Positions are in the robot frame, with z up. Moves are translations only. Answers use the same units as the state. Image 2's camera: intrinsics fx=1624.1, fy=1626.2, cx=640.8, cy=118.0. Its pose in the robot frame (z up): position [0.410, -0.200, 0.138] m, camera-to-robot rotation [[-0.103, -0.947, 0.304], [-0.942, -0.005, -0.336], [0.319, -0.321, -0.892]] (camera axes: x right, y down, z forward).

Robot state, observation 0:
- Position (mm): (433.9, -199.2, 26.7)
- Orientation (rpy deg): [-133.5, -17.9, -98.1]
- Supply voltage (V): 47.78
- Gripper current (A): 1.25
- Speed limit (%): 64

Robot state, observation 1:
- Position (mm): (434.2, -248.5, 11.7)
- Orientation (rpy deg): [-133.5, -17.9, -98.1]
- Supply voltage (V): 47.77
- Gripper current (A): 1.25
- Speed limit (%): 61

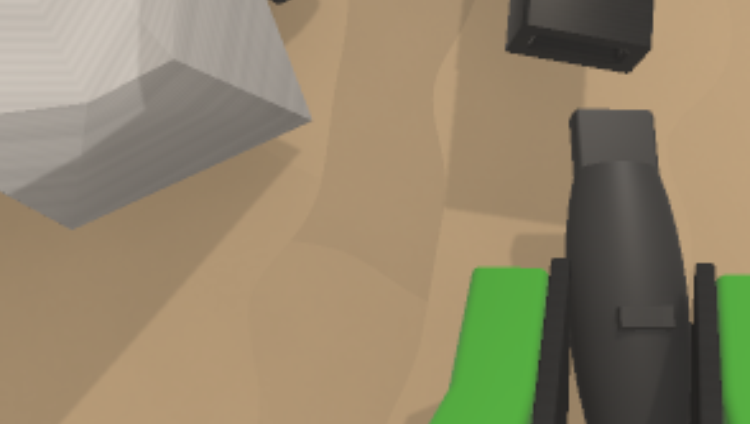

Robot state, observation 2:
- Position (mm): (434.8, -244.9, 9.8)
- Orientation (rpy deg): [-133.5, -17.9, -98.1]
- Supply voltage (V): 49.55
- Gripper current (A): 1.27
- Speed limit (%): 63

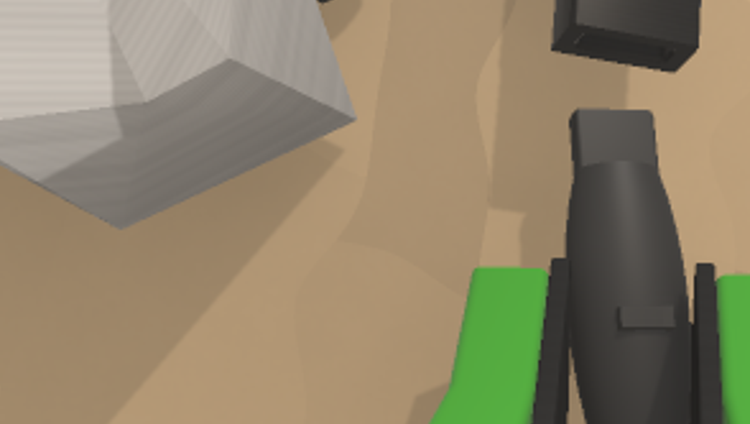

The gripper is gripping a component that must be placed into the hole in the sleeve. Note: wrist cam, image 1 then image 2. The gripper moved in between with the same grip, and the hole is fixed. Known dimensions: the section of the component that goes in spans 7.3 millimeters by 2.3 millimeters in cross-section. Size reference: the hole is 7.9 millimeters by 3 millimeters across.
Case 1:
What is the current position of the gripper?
(434.8, -244.9, 9.8)

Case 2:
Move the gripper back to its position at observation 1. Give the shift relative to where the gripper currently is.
(-0.6, -3.6, 1.9)

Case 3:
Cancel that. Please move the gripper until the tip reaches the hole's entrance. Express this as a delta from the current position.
(4.8, -0.7, 3.3)

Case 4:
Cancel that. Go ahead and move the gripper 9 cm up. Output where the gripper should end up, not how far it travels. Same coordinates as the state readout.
(434.8, -244.9, 99.8)
